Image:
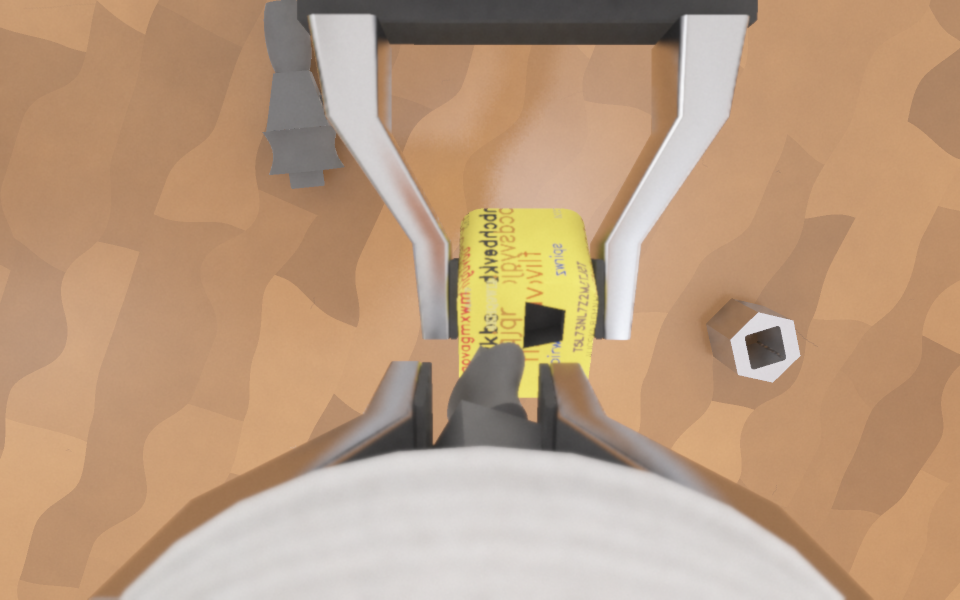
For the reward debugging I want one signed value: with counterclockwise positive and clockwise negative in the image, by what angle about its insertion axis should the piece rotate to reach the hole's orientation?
23°
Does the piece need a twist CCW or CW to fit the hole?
It needs a 23° twist CCW.
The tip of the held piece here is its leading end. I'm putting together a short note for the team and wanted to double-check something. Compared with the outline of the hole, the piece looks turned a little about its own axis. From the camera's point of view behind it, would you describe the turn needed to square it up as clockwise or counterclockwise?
Counterclockwise
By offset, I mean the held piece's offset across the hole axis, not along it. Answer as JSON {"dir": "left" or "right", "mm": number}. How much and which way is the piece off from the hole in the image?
{"dir": "left", "mm": 11.8}
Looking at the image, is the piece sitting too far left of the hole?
Yes
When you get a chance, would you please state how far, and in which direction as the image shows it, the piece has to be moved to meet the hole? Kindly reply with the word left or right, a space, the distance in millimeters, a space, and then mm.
right 11.8 mm
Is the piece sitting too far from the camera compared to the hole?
No
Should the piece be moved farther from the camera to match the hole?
Yes
